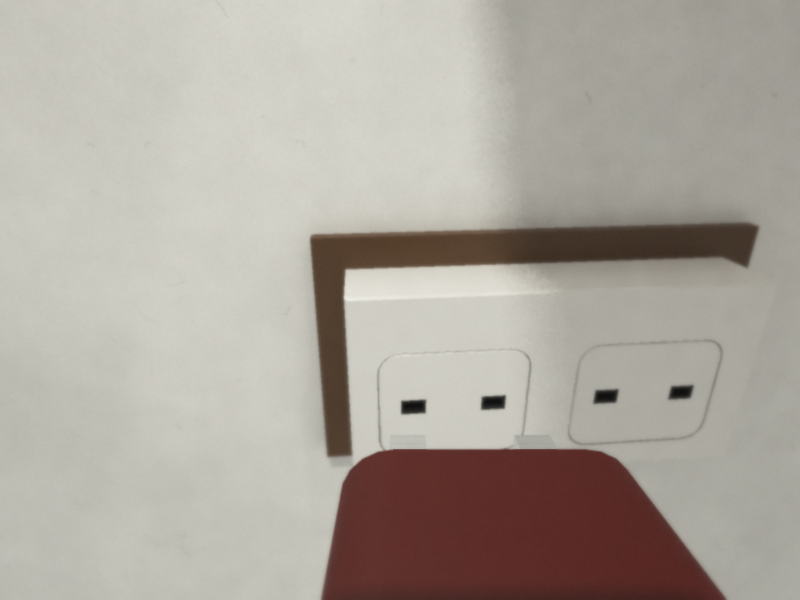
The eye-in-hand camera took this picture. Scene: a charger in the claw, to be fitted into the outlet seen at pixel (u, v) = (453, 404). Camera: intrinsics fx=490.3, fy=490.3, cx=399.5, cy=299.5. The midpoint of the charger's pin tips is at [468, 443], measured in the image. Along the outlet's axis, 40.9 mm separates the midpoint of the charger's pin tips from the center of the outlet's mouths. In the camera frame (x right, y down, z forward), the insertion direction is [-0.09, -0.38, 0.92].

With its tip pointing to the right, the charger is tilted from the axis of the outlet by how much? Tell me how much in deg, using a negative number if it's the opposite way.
2
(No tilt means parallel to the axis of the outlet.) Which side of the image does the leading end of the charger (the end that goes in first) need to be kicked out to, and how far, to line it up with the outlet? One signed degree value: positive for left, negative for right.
2°
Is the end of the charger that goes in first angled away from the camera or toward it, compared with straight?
away
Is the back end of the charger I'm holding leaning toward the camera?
Yes.
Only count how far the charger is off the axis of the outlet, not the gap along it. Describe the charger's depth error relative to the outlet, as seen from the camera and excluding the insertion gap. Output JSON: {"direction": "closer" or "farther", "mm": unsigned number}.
{"direction": "closer", "mm": 21}
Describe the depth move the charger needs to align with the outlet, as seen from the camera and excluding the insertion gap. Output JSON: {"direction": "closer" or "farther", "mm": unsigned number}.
{"direction": "farther", "mm": 21}
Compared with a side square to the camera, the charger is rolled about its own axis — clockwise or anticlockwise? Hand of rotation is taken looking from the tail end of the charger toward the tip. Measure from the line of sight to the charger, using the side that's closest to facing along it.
clockwise
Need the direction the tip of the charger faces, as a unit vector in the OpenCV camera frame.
[0.00, -0.25, 0.97]
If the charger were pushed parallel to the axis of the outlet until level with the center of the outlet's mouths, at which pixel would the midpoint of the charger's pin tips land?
[434, 339]
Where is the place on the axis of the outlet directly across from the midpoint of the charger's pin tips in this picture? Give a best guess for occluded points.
[492, 525]
